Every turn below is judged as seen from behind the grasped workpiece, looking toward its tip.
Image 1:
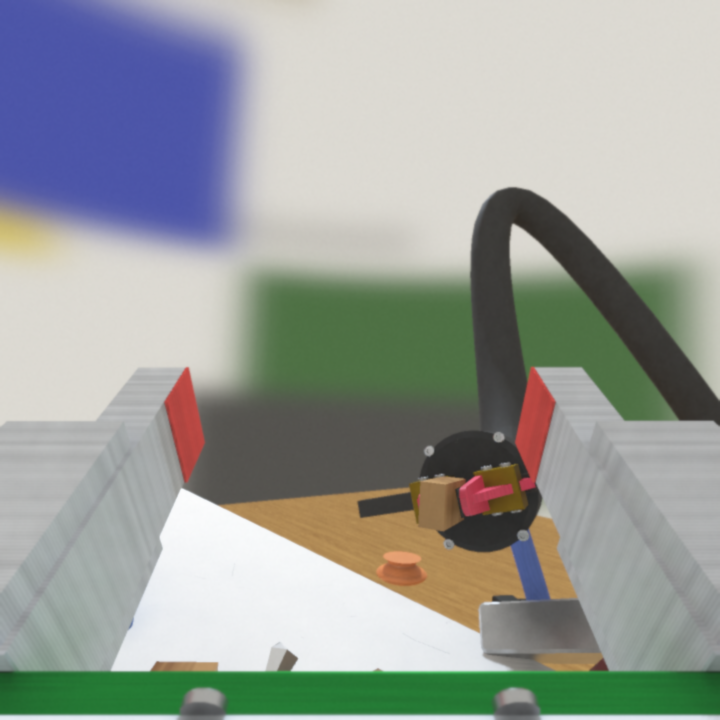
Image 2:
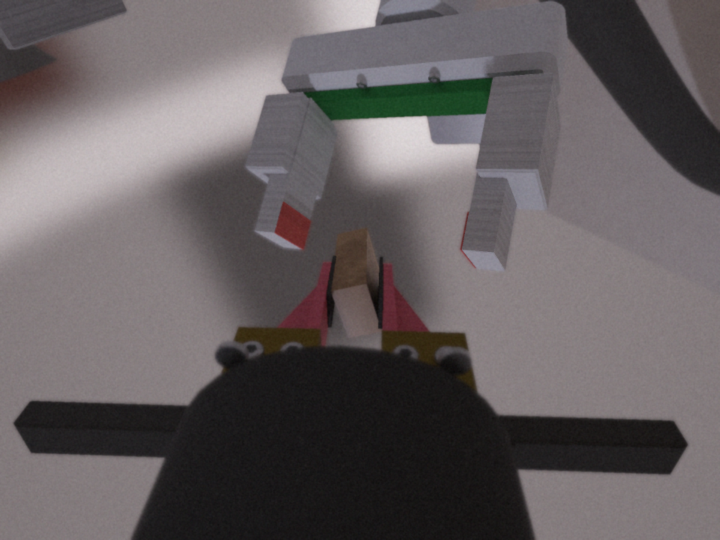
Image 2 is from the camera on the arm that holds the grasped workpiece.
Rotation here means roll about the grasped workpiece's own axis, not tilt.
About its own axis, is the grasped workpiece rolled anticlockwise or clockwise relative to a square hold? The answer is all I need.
Anticlockwise
